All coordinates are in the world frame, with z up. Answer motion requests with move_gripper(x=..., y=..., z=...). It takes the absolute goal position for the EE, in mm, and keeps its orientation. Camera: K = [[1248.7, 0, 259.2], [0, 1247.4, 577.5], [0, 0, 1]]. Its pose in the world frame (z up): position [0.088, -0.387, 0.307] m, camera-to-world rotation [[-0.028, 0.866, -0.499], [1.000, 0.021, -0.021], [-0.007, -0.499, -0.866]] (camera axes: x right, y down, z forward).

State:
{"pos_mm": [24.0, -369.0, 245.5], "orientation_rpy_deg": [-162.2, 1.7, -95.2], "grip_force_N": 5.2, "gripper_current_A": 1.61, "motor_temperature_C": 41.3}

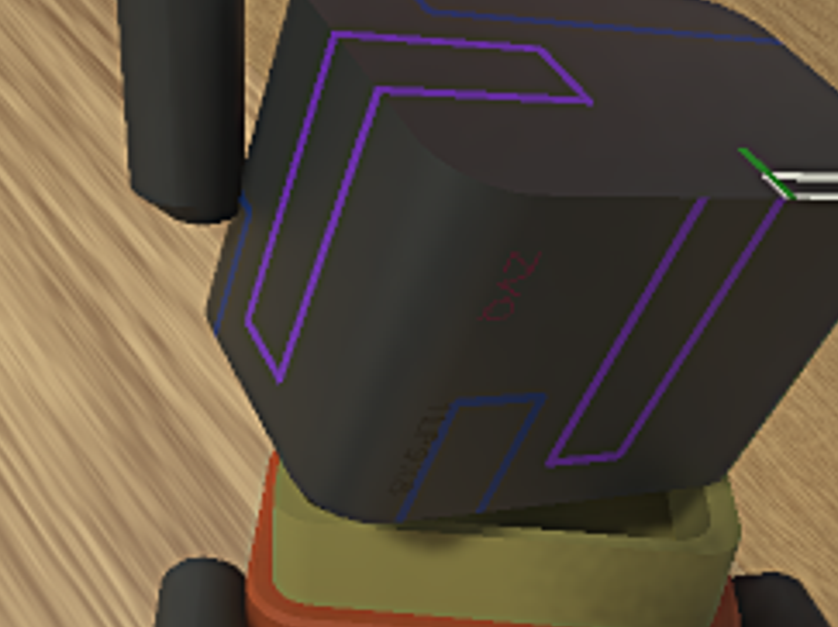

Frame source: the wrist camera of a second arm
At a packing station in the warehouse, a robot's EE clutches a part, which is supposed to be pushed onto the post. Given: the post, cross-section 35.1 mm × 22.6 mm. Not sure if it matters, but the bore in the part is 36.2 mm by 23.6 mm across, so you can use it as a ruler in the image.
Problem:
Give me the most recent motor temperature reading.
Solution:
41.3 C
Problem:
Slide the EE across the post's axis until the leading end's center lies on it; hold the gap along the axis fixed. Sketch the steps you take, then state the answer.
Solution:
Now at [24.0, -369.0, 245.5]
Move by [-0.1, 3.1, 0.0]
x: 24.0 - 0.1 = 23.9
y: -369.0 + 3.1 = -365.9
z: 245.5 + 0.0 = 245.5
Answer: move_gripper(x=23.9, y=-365.9, z=245.5)
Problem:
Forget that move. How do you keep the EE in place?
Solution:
move_gripper(x=24.0, y=-369.0, z=245.5)
